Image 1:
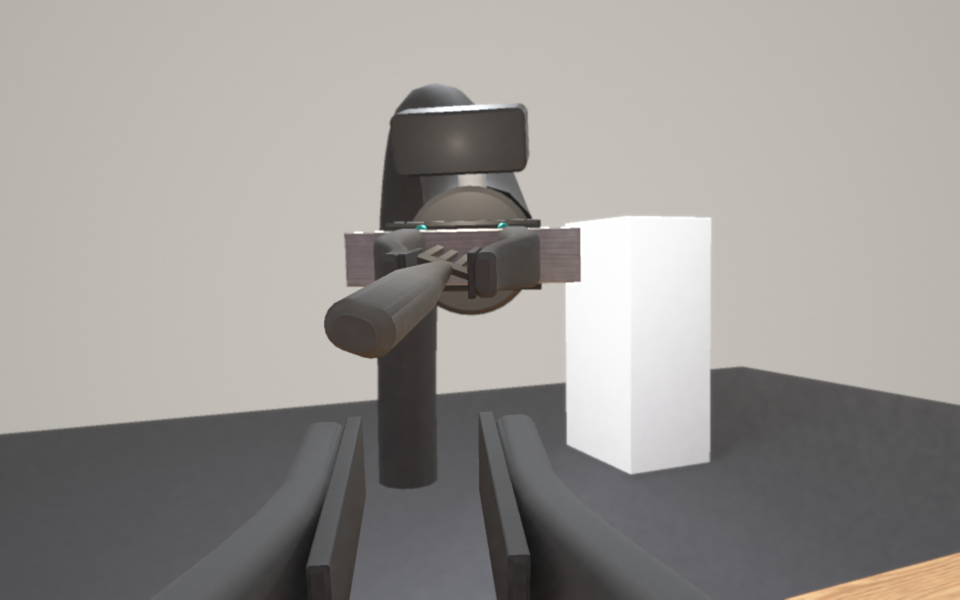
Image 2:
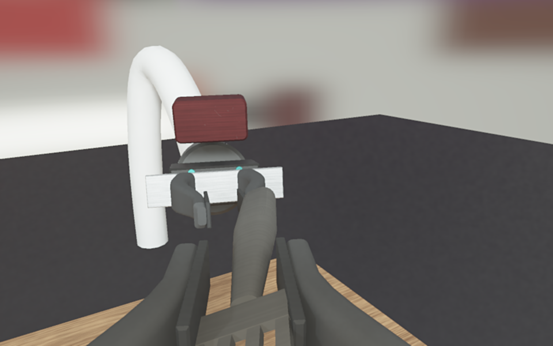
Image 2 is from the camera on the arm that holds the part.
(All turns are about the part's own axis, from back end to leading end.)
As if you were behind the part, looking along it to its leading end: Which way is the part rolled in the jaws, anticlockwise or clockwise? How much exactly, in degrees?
anticlockwise, 19.3 degrees

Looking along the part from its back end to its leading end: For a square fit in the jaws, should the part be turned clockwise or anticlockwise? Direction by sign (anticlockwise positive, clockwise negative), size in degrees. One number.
-19.3

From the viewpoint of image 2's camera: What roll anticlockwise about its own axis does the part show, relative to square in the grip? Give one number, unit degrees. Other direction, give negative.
19.3

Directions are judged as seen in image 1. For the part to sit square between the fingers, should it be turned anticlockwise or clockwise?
anticlockwise
